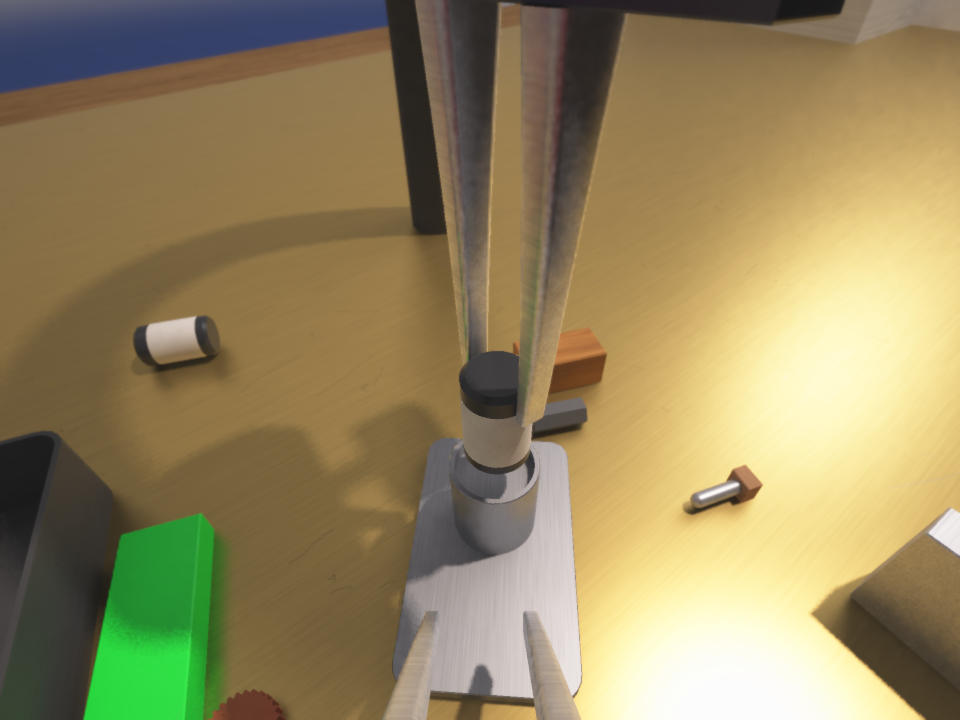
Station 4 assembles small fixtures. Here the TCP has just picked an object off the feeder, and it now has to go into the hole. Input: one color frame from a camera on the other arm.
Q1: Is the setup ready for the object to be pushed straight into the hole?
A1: Yes. It's lined up and straight, so slide it straight in.
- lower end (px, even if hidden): (496, 449)
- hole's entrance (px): (494, 463)
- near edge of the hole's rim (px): (494, 498)
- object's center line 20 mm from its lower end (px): (497, 416)
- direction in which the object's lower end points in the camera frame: [0.02, 0.72, 0.70]
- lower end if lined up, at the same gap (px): (494, 445)
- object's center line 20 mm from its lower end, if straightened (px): (497, 416)
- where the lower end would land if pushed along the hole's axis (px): (496, 466)
